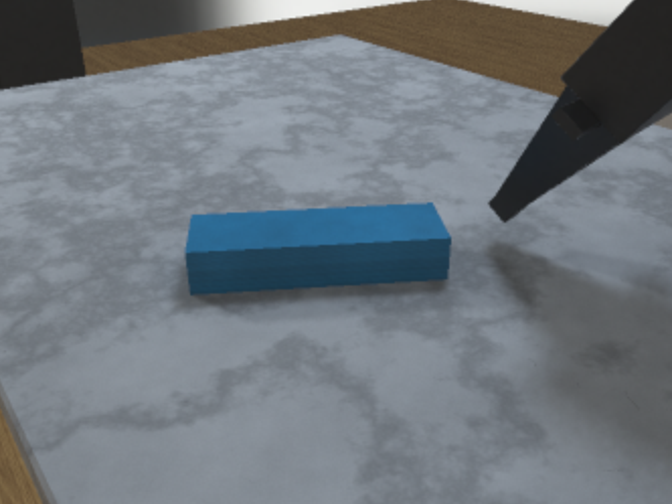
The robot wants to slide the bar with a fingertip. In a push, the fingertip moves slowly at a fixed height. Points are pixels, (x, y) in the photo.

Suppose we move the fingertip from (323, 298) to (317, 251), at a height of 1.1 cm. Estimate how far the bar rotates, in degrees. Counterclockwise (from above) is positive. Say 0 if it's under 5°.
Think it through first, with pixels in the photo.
In the photo, it goes mostly up.
The center of mass is at (317, 246).
The push's line passes through the center of mass.
Pushing up, through the center of mass, slides it with almost no turn.
Answer: 0
